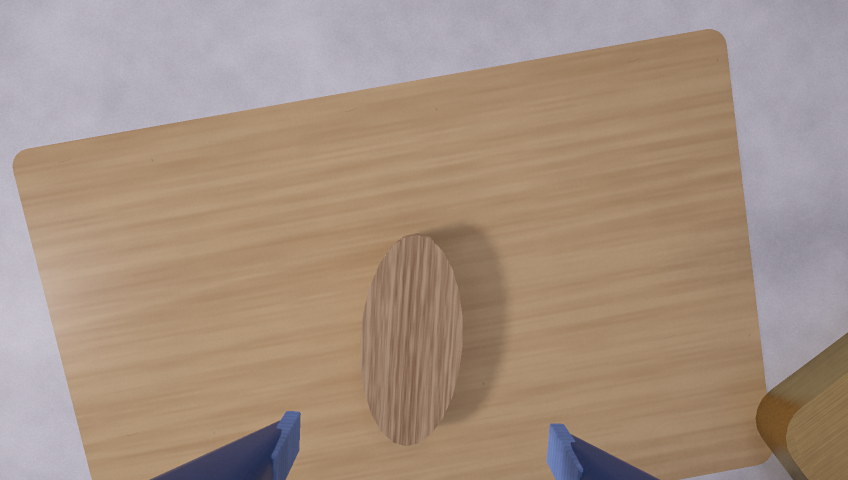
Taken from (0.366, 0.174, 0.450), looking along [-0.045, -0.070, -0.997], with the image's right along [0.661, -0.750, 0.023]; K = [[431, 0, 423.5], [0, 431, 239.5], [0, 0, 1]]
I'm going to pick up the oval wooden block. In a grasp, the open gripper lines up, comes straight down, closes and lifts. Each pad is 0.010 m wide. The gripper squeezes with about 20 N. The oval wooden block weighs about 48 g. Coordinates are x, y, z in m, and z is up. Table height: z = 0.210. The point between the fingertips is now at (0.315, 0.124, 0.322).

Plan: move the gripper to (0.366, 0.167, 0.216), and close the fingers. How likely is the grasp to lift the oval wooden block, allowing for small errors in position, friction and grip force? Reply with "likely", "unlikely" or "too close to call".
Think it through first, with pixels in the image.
Open fingertips: (352, 209) and (493, 218)
Their height above the table: 0.006 m
Way in: clear.
Between the pads: nothing. They close 0.006 m to the side of it.
Answer: unlikely
